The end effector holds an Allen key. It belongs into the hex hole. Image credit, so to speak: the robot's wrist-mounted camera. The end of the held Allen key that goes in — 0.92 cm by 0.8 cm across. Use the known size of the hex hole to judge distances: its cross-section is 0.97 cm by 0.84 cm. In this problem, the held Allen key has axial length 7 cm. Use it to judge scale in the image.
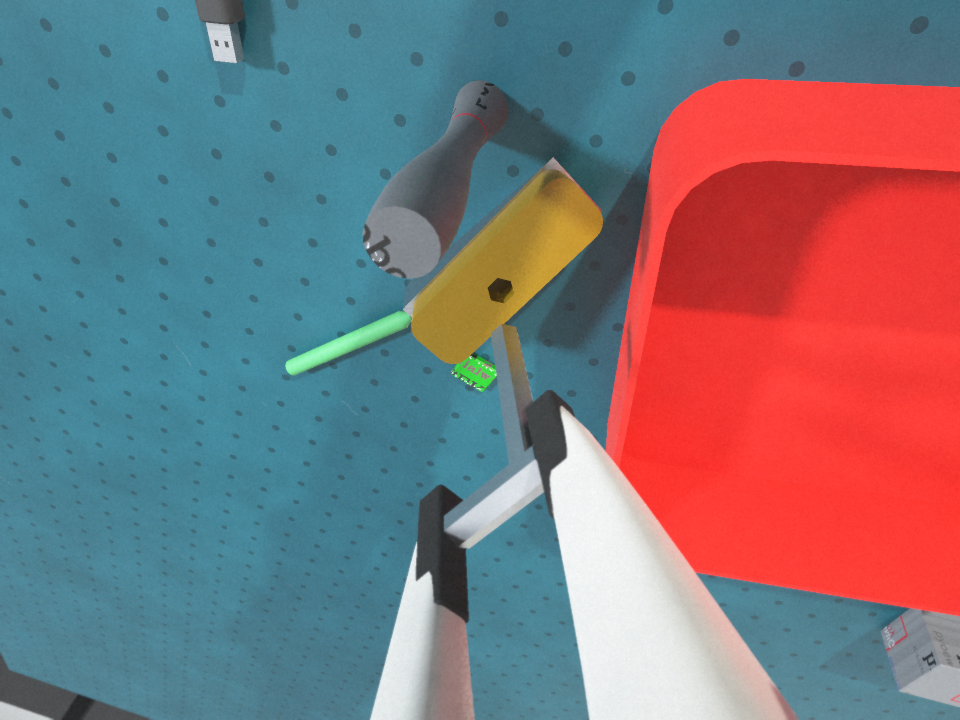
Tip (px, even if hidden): (505, 335)
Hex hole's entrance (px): (500, 290)
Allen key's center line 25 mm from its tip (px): (512, 377)
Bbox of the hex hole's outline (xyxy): [487, 278, 514, 303]
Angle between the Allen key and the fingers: 4°
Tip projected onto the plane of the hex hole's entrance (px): (497, 303)
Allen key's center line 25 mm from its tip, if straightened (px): (513, 372)

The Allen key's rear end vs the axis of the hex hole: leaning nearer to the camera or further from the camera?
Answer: Further

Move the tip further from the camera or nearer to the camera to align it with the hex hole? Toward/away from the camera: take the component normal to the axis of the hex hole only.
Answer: Nearer

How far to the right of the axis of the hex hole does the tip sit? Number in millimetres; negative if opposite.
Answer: -2

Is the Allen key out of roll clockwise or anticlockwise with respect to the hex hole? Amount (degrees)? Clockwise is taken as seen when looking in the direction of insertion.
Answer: 0°

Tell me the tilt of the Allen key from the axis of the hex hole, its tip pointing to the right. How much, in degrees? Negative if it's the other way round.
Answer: 1
